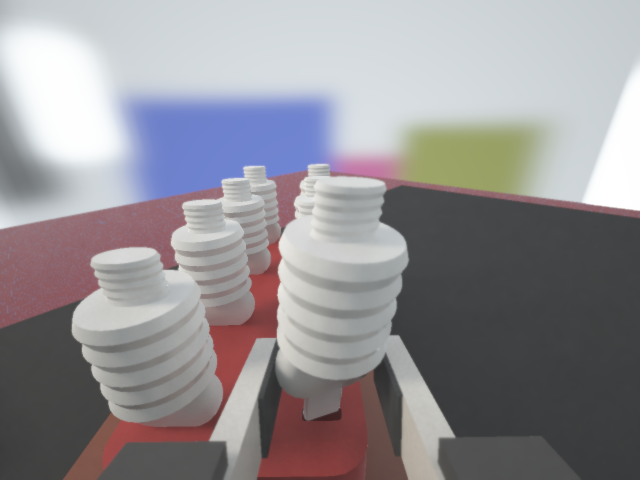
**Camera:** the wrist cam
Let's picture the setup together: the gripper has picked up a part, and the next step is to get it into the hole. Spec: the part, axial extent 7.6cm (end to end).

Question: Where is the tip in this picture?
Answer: (321, 411)

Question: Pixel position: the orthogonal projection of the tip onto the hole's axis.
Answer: (321, 406)

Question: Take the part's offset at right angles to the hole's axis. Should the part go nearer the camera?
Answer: No

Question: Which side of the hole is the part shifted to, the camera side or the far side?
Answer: The camera side, 1.7 mm.

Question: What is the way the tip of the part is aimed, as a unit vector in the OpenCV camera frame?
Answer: [-0.08, 0.90, 0.42]

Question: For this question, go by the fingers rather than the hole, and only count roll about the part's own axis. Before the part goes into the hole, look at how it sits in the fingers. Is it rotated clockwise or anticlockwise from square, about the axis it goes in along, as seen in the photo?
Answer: It's rotated anticlockwise from square.

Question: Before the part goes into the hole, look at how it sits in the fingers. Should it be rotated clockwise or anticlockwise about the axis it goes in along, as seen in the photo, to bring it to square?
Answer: It should be rotated clockwise.

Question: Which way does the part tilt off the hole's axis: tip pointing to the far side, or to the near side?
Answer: far side

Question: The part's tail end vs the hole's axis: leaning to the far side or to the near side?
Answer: near side

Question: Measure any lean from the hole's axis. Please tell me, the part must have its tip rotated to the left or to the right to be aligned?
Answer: To the right.

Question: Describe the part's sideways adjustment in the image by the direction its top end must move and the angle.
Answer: Left, 6°

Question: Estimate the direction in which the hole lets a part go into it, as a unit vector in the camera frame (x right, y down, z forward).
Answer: [0.03, 0.92, 0.40]

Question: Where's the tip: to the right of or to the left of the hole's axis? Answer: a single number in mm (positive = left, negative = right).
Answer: 0.1

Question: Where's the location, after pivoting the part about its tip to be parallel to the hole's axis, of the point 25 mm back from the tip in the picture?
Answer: (319, 354)

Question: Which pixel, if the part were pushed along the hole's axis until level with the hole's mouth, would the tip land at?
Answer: (321, 418)

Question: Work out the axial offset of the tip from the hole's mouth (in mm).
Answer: 3.6

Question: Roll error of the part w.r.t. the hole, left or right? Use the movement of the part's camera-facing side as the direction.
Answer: right

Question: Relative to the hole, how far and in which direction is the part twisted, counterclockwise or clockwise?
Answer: It's twisted 21° counterclockwise.

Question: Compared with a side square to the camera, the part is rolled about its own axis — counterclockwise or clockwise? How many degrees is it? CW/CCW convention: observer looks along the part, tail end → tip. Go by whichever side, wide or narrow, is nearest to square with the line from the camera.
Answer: 29 degrees counterclockwise
